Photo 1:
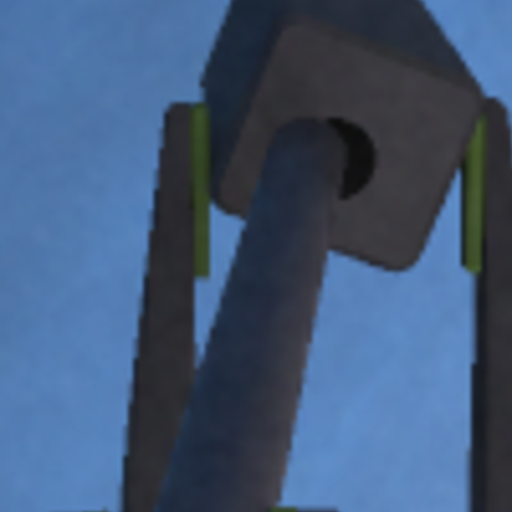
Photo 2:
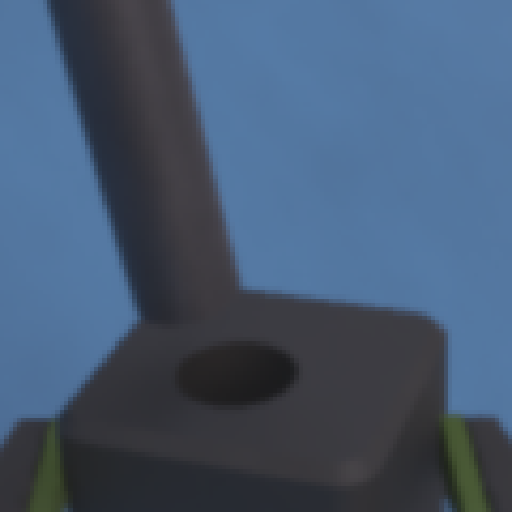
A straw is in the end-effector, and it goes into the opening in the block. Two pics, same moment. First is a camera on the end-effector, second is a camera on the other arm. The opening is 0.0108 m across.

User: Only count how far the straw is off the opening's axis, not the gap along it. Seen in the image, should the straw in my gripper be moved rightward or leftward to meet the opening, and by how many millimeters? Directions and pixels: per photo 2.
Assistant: Rightward, 4 mm
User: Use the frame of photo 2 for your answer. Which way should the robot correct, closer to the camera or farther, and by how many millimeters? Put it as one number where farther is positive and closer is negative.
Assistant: -3 mm
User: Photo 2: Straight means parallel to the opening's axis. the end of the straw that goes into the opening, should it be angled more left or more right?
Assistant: left
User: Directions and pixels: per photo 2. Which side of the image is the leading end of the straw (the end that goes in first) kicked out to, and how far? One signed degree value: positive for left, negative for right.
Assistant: -9°
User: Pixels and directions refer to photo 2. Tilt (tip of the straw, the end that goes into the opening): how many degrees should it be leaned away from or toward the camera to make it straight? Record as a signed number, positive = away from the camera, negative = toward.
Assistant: -3°
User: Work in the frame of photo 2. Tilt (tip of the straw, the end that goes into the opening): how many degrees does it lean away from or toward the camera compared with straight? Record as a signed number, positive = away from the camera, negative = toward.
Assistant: 3°
